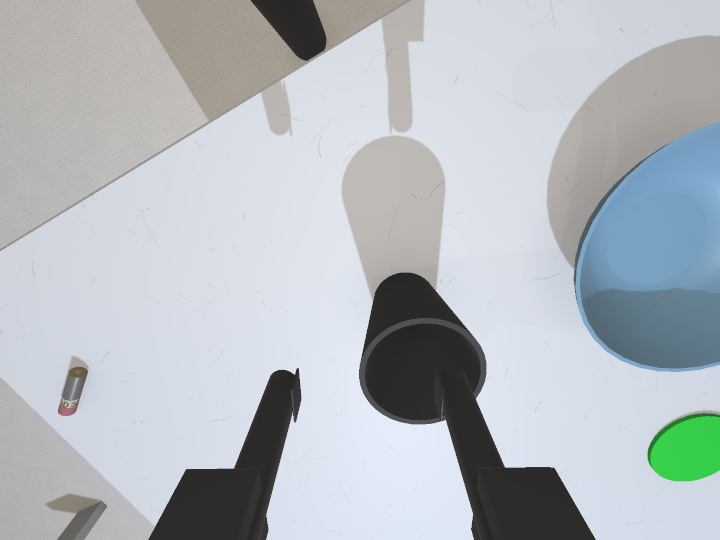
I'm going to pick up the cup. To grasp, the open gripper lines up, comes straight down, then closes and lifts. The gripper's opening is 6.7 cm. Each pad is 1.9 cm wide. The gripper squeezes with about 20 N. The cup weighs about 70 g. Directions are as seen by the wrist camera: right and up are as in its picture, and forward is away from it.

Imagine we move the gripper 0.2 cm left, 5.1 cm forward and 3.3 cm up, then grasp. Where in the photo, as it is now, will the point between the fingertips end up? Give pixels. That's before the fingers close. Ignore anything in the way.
[362, 307]

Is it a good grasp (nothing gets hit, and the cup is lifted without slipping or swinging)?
No.

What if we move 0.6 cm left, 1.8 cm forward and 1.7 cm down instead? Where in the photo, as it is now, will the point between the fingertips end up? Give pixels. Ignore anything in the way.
[356, 402]

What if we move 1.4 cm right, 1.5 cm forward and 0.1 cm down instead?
[392, 376]

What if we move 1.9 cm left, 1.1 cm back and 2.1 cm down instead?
[326, 434]

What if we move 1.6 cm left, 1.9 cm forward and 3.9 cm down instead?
[337, 443]

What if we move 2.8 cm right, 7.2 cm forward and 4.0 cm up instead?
[404, 293]

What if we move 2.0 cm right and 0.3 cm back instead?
[407, 384]

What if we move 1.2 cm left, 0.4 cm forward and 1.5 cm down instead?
[343, 409]

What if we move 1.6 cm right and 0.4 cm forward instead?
[397, 380]
